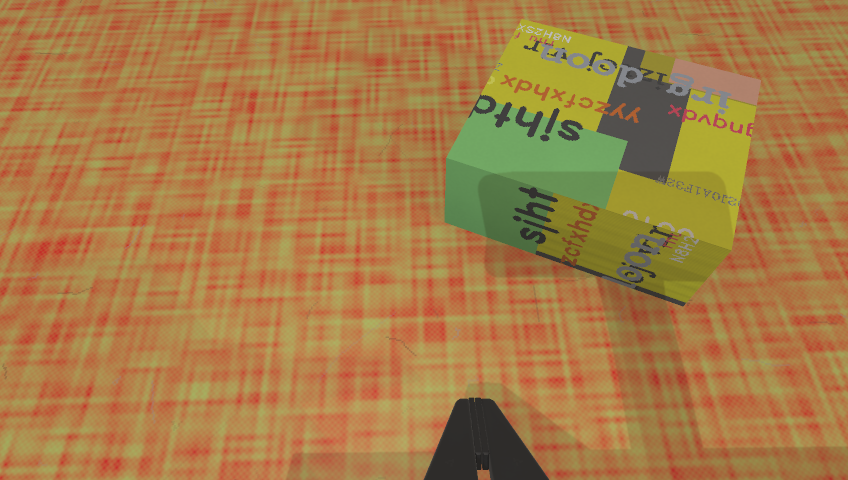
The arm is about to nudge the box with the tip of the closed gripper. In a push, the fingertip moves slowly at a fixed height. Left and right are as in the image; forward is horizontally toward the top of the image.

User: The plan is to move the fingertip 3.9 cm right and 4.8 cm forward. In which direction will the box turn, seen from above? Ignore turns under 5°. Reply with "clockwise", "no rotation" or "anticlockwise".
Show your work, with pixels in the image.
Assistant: The push goes from (474, 404) to (610, 226).
In the image, it goes mostly up.
The center of mass is at (597, 153). Projected to the push's height, it's at (594, 162).
The push's line passes right of the center of mass.
Pushing up, right of the center of mass, turns it counterclockwise.
Answer: anticlockwise
